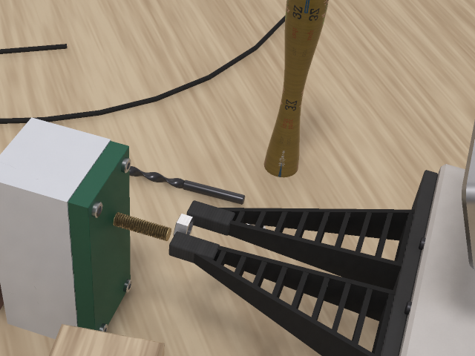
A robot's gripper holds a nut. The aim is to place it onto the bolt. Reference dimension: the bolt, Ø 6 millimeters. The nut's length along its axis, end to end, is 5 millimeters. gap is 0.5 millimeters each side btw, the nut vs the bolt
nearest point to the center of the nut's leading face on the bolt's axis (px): (174, 236)
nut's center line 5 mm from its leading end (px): (189, 229)
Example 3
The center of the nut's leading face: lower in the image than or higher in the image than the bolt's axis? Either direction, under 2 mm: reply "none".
higher
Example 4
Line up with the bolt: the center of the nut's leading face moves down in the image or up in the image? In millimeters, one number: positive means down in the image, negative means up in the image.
4.3
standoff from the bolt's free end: 2.4 mm
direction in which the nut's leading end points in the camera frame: [-0.95, -0.28, 0.17]
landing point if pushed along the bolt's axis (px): (172, 224)
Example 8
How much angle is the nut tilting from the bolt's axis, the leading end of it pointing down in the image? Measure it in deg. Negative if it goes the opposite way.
-1
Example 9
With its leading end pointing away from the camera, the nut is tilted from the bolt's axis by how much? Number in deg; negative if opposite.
0
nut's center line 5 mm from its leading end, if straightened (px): (189, 229)
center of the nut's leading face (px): (177, 226)
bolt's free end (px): (169, 234)
